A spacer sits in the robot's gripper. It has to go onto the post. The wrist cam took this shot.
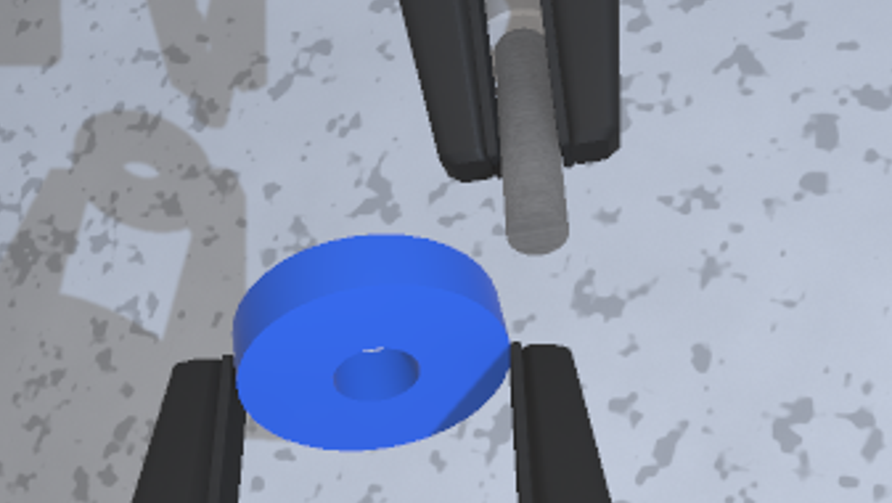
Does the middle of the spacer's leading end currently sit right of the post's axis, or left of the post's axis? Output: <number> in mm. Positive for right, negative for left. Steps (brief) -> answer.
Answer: Leading end at [368, 326], post at [537, 234]
Gap along the axis ≈ 5.3 mm
Pushed straight on, it lands at [368, 294]
Its miss has a component of 170.5 px left
Scale that way ≈ 7.68 px/mm
Offset = 170.5 / 7.68 = 22.2 mm
=> -22.2
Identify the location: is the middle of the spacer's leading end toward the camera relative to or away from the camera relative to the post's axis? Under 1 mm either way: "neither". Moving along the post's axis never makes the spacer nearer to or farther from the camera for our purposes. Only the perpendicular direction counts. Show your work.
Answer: Leading end at [368, 326], post at [537, 234]
Gap along the axis ≈ 5.3 mm
Pushed straight on, it lands at [368, 294]
Its miss has a component of 56.5 px away from the camera
Scale that way ≈ 5.18 px/mm
Offset = 56.5 / 5.18 = 10.9 mm
=> Away
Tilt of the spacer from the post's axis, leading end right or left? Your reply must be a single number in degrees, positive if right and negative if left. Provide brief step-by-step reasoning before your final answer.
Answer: Leading end at [368, 326]
10 mm back along its center line: [378, 387]
If it were straight, that would be at [366, 387]
The difference has a component of 11.8 px right
At about 7.91 px/mm, that's 11.8 / 7.91 = 1.5 mm
Its back end leans asin(1.5 / 10) = 9° that way, so its leading end points left
=> -9
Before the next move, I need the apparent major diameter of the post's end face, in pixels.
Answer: 63 px
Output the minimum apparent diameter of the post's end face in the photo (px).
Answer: 44 px
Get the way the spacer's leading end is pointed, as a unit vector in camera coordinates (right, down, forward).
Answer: [-0.19, -0.83, 0.52]
